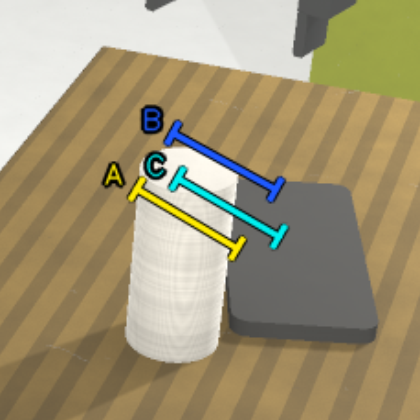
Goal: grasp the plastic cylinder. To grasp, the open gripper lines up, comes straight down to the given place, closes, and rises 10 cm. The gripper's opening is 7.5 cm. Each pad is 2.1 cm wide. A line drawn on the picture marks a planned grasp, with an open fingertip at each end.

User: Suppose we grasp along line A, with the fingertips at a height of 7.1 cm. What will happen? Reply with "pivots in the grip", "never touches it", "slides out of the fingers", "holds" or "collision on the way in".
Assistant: holds
